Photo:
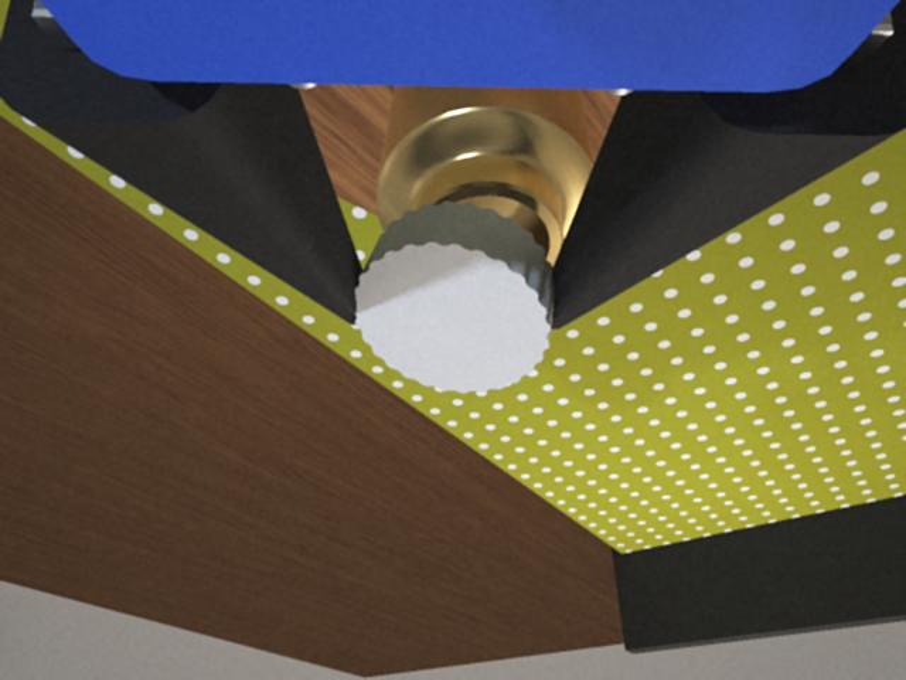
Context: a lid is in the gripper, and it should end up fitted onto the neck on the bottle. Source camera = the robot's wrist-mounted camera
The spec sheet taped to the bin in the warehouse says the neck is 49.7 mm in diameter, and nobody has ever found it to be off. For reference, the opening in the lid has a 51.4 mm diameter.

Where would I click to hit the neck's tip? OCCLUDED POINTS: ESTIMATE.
[486, 247]
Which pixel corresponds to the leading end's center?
[461, 282]
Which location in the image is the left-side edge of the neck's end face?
[412, 246]
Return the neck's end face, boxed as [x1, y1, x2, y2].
[412, 186, 561, 298]
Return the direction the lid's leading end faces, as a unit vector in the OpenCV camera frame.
[0.20, -0.69, 0.70]
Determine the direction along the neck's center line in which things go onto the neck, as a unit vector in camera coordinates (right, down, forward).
[0.03, -0.77, 0.63]
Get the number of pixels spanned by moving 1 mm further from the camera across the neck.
2.3
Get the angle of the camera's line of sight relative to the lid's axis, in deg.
40.3°
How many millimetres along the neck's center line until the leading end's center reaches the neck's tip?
19.4 mm
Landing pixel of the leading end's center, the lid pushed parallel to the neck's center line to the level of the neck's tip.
[463, 239]
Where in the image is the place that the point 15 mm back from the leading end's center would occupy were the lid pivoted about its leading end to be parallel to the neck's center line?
[460, 320]
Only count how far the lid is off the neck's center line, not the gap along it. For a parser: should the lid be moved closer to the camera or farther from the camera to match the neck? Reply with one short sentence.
It should be moved farther from the camera.
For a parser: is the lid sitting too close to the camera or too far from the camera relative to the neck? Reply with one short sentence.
It is too close to the camera.
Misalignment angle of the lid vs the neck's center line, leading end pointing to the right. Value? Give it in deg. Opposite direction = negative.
9.5
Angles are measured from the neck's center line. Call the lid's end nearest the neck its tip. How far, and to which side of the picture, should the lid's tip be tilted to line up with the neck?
9.5° to the left
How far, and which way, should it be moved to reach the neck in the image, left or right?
7.4 mm right
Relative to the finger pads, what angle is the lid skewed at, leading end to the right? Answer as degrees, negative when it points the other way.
10.5
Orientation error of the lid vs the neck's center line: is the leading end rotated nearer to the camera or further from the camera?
Further
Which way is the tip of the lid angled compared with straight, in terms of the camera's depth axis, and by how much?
Away from the camera, 6.4°
